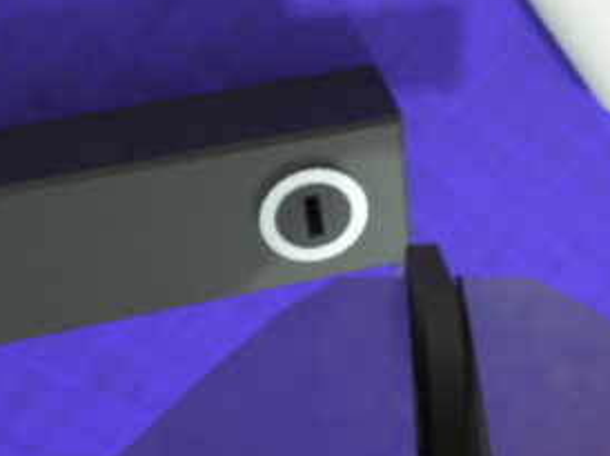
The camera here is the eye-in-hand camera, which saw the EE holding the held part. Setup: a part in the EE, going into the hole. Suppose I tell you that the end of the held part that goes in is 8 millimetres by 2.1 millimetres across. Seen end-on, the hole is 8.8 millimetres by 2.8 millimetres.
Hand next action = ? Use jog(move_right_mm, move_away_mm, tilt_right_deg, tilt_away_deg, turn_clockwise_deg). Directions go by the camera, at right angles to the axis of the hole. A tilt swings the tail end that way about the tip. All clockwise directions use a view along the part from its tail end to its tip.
jog(-10.3, 12.2, 3, 21, -4)
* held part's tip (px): (404, 270)
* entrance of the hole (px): (314, 216)
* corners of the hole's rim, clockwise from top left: (303, 196), (319, 193), (324, 234), (309, 238)
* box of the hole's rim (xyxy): [303, 193, 324, 238]
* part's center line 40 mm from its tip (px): (443, 406)
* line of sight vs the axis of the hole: 35°
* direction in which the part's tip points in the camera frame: [-0.07, -0.18, 0.98]
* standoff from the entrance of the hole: 37 mm
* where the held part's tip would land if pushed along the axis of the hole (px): (350, 140)
